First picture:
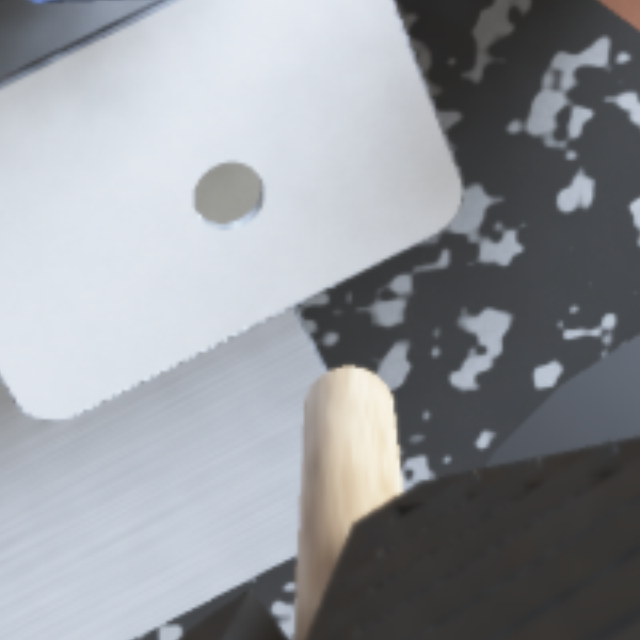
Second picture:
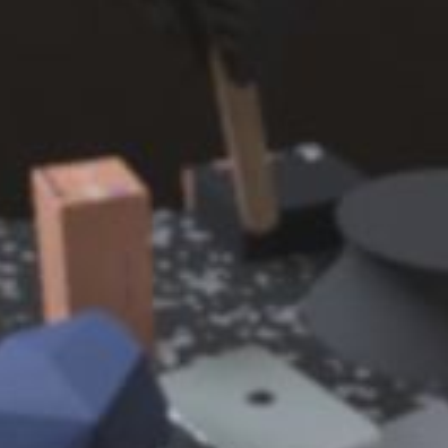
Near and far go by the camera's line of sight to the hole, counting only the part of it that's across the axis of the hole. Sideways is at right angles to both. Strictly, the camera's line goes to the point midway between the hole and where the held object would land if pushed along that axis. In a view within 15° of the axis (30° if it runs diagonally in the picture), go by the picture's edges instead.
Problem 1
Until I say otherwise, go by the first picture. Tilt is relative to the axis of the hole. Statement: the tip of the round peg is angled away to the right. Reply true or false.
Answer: true
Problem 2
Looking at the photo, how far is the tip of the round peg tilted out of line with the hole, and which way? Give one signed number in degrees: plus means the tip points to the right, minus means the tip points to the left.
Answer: 9°
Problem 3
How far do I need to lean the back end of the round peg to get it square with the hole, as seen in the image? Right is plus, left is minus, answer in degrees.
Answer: 9°
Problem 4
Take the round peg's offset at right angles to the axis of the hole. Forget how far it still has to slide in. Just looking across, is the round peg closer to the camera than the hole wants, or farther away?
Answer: closer
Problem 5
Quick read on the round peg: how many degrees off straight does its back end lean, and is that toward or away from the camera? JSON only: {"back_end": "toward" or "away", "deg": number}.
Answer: {"back_end": "toward", "deg": 18}
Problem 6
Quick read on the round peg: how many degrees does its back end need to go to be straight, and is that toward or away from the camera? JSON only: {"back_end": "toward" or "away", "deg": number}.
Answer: {"back_end": "away", "deg": 18}
